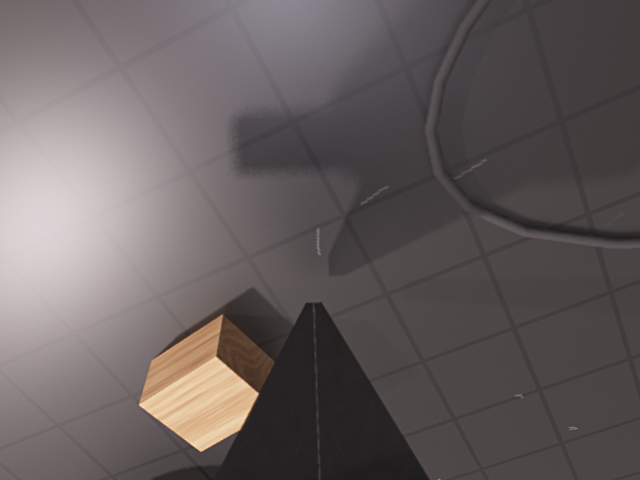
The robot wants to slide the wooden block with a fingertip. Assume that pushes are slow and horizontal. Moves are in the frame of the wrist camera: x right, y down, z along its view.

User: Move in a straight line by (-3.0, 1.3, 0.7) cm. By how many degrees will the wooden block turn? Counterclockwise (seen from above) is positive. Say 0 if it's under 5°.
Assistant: 16

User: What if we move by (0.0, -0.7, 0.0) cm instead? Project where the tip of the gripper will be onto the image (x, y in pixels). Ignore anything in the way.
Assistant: (313, 287)
